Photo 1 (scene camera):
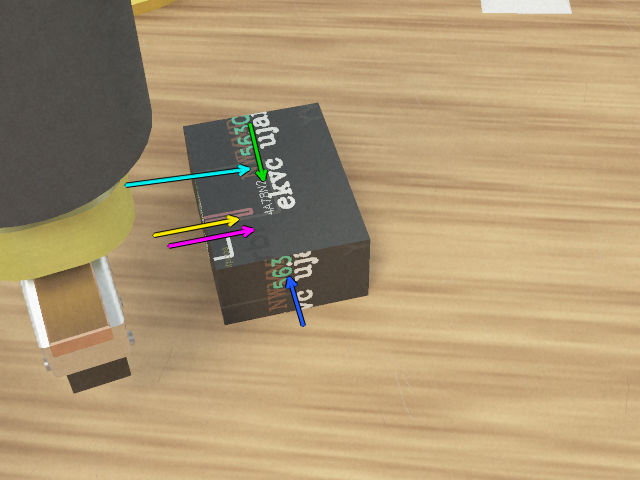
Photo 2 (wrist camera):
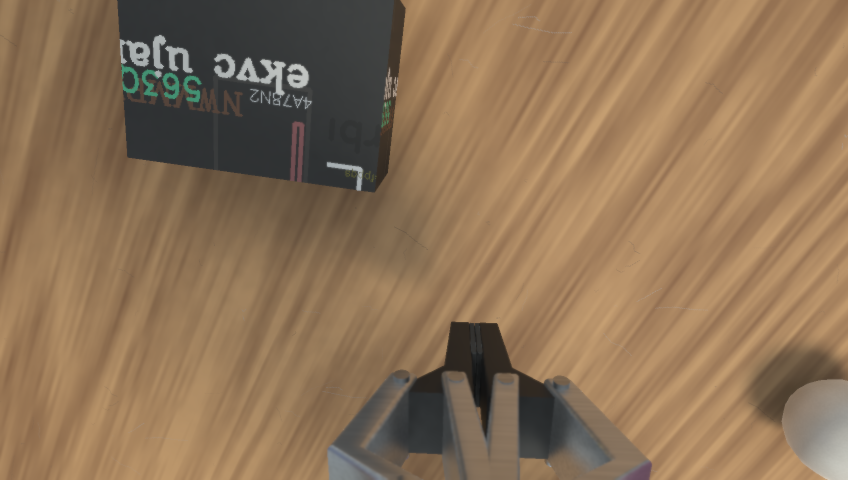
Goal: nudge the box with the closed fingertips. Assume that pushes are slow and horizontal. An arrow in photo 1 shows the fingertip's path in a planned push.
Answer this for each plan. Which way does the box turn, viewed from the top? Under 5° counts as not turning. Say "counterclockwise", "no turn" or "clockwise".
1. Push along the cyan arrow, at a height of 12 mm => clockwise
